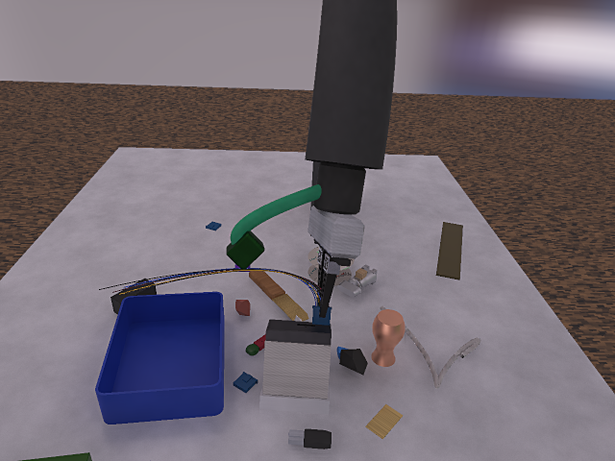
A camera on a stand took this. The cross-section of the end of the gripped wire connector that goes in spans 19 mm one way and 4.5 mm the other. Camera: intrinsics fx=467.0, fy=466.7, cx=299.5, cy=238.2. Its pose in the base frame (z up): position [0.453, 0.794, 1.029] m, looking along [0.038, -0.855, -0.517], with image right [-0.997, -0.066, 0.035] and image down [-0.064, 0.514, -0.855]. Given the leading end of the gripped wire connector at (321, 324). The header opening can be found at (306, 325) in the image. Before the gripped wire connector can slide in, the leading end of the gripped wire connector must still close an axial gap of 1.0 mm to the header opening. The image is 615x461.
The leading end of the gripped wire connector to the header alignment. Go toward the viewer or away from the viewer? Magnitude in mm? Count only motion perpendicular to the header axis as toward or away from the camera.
Unclear from this view: probably between 8.0 mm toward and 4.0 mm away. A closer look or another angle would help.
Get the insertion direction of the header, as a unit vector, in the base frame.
[0.00, 0.35, -0.93]
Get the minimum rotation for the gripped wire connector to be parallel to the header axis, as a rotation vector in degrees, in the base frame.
[-2, 0, 0]
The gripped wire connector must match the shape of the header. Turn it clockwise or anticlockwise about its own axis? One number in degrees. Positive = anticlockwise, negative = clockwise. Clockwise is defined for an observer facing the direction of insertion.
0
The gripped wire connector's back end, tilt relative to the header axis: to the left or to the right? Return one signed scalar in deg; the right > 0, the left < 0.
0
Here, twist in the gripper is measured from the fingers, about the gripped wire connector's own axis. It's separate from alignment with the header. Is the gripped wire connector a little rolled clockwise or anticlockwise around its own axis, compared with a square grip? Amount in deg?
13 degrees clockwise
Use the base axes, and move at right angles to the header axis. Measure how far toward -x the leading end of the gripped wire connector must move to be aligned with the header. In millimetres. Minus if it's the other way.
-15.7
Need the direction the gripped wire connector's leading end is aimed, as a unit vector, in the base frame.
[0.00, 0.38, -0.92]
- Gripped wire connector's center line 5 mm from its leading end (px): (321, 319)
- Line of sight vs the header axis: 69 degrees
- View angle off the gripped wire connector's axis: 71 degrees
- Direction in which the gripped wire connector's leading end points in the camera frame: [-0.06, 0.99, 0.15]
